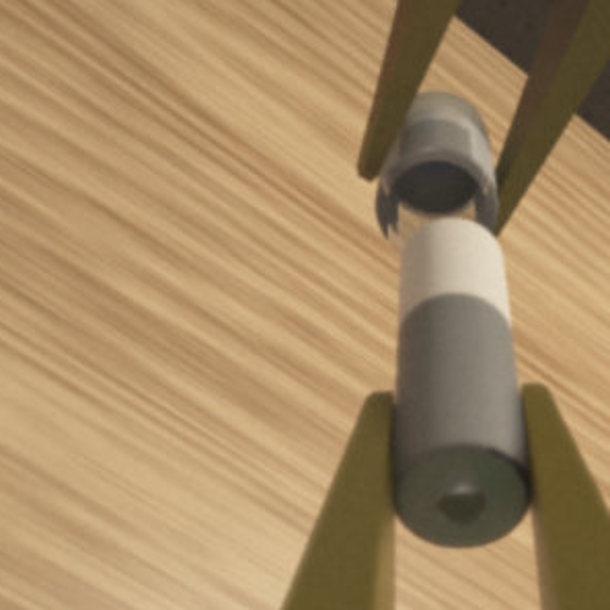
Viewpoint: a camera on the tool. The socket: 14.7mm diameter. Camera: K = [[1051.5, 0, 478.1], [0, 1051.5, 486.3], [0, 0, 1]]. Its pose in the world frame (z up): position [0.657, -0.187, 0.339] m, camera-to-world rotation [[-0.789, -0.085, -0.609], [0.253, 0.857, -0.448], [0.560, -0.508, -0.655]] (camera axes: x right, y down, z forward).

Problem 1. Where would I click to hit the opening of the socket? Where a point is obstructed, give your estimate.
[436, 208]
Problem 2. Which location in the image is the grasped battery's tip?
[451, 265]
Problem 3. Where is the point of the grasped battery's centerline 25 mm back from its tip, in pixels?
[456, 364]
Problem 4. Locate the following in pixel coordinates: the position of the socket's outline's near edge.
[435, 160]
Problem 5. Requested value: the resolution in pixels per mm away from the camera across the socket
6.5
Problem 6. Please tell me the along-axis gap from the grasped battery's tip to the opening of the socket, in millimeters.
15.2
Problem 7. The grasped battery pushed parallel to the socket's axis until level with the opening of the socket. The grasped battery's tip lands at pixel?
[450, 221]
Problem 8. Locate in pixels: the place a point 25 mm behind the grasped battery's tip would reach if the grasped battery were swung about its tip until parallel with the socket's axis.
[455, 354]
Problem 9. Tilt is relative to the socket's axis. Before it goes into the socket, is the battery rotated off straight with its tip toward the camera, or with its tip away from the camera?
It's rotated with its tip toward the camera.
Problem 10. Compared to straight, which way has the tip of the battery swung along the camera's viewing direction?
Toward the camera
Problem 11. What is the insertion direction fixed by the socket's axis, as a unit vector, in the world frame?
[-0.41, -0.88, -0.24]
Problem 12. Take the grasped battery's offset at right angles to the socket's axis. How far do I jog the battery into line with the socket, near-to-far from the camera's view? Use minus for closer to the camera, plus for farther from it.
-2.0 mm
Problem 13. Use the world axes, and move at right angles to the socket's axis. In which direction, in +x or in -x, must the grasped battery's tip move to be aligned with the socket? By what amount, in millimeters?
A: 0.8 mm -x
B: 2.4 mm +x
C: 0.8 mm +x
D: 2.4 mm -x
B
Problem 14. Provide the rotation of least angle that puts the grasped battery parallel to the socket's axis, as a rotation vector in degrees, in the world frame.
[2, -1, -2]
